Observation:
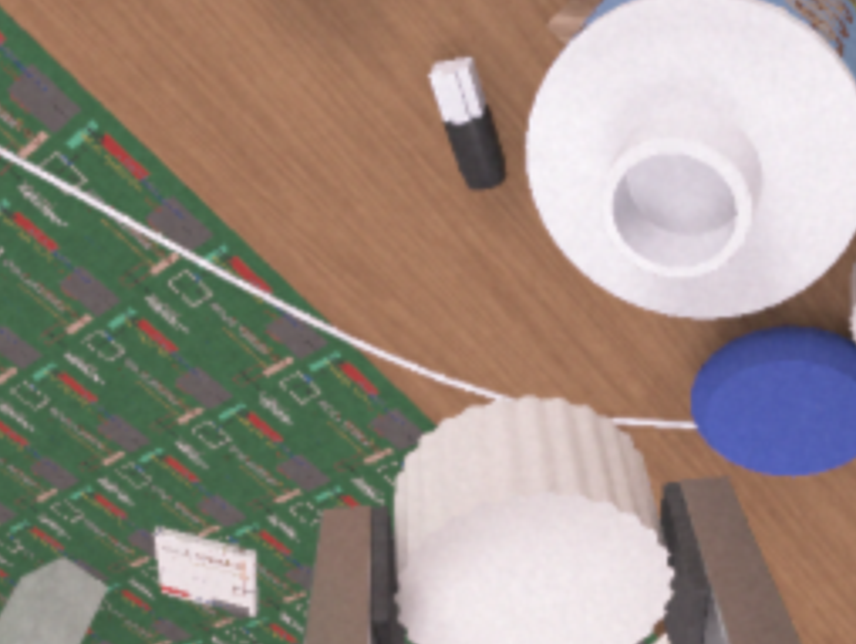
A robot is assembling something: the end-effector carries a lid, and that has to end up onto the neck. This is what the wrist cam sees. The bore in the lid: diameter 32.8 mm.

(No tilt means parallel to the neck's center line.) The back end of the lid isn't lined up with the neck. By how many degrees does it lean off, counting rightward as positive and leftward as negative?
+21°

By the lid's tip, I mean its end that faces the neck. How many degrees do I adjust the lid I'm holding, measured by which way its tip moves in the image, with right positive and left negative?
21°

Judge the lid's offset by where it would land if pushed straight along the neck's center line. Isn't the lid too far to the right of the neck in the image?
No

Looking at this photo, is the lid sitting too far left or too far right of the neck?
It's sitting too far left.

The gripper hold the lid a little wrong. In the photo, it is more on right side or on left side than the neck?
Left side

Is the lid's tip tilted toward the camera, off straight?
No.

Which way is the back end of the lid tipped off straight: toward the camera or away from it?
The back end is tipped toward the camera.

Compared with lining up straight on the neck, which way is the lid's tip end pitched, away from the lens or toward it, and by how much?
Away from the lens, 8°

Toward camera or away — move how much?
2.3 mm toward the camera.

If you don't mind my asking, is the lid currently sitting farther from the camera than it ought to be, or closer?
farther
